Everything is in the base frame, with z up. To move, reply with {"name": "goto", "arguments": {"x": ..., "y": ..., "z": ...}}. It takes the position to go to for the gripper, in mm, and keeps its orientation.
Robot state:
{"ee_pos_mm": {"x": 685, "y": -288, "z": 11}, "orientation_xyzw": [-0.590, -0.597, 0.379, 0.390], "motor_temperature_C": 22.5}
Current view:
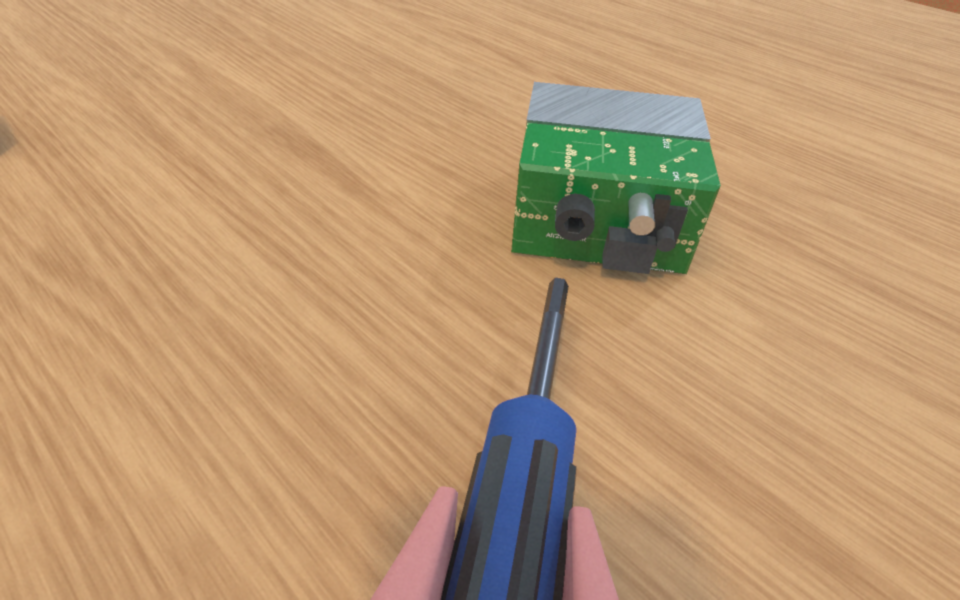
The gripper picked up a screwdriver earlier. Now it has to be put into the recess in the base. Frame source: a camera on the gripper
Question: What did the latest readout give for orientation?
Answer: [-0.590, -0.597, 0.379, 0.390]
